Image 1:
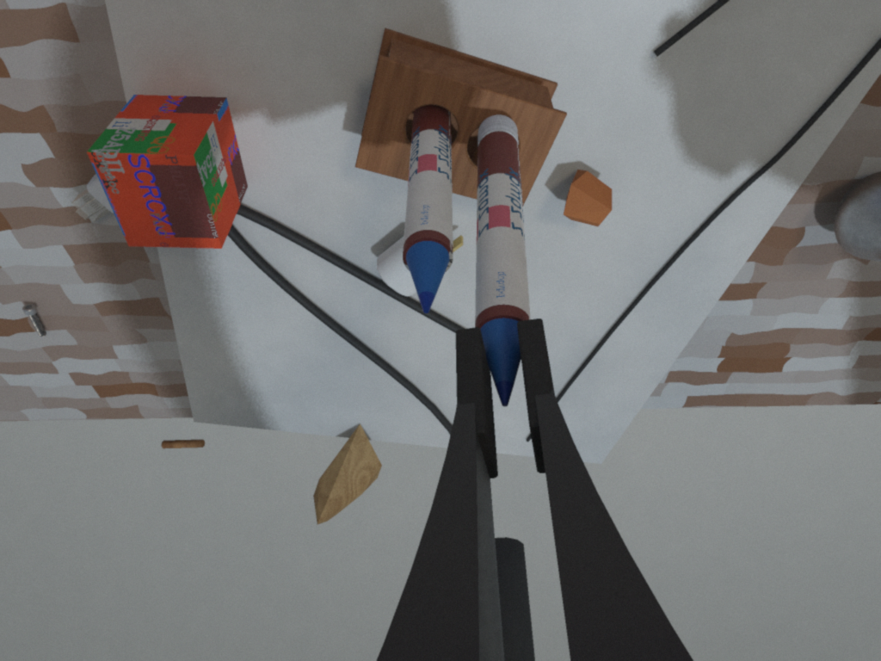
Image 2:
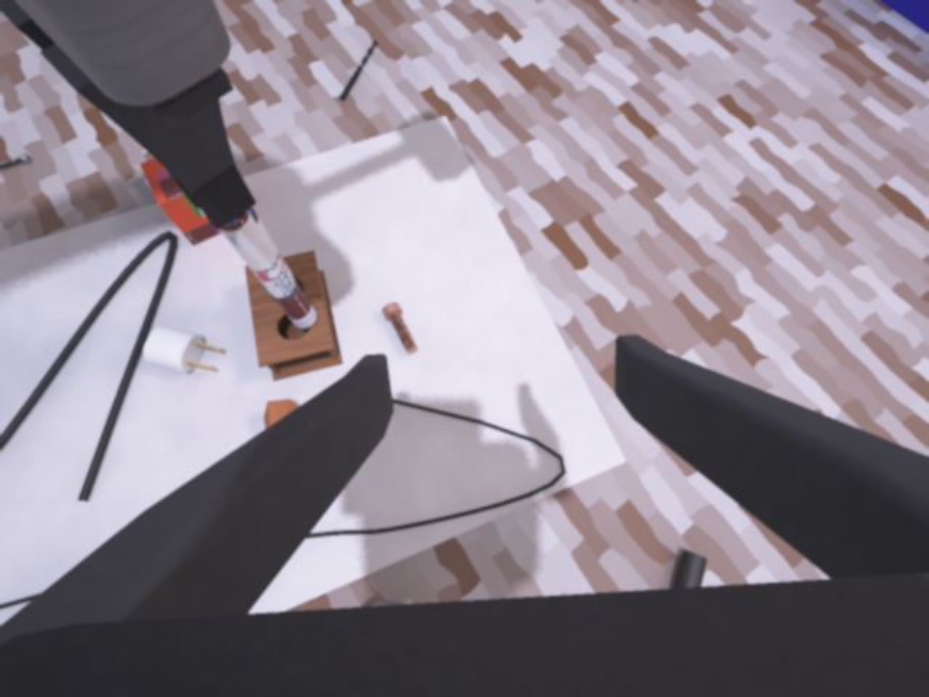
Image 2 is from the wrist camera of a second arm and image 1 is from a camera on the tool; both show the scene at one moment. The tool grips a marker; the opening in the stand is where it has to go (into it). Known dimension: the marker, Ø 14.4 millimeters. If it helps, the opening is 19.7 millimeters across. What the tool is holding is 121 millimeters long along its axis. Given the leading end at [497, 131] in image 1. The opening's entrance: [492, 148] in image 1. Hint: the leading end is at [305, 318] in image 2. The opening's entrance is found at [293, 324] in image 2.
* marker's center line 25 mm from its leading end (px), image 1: [498, 170]
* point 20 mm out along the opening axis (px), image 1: [496, 176]
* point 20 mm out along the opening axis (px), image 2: [282, 309]
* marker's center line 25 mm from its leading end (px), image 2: [290, 297]
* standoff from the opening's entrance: 2.3 mm
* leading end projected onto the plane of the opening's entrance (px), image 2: [306, 319]
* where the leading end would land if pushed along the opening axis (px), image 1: [497, 129]
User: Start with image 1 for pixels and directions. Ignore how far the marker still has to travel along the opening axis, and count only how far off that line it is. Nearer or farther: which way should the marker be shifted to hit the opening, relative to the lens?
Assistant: Farther
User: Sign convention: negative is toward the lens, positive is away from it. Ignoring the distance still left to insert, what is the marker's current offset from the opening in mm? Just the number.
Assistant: -7.6
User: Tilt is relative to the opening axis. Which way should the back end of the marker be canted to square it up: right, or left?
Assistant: It should be canted right.
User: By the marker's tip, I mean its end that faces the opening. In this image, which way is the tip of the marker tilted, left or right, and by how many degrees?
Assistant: Right, 3 degrees
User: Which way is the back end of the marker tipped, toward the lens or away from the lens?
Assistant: Away from the lens
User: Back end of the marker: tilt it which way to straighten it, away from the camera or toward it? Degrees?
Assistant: Toward the camera, 2°
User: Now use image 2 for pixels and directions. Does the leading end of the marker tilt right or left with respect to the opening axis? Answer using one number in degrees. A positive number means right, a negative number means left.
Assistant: 3
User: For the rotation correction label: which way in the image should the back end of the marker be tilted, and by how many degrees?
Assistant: Right, 3°
